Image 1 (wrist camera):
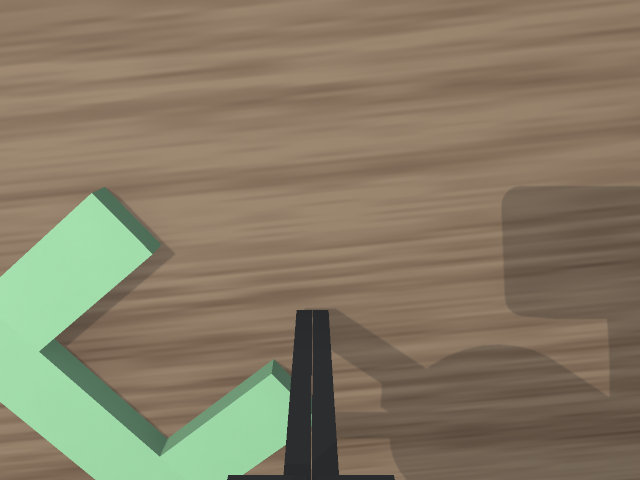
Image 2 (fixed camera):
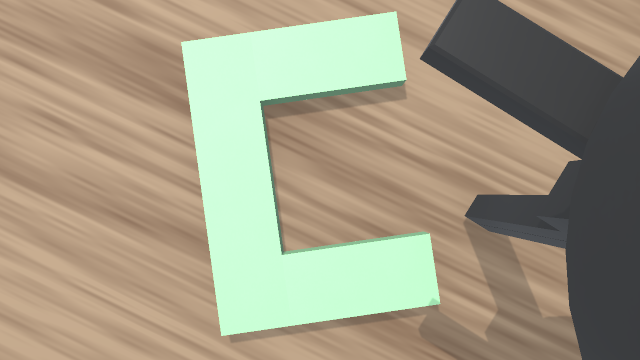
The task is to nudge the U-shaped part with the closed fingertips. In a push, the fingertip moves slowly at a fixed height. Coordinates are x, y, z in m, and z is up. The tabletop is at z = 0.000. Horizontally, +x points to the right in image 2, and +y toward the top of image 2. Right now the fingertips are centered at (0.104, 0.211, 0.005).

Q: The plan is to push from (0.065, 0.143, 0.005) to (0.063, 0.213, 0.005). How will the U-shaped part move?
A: It slides, and turns counterclockwise by about 20° (seen from above).
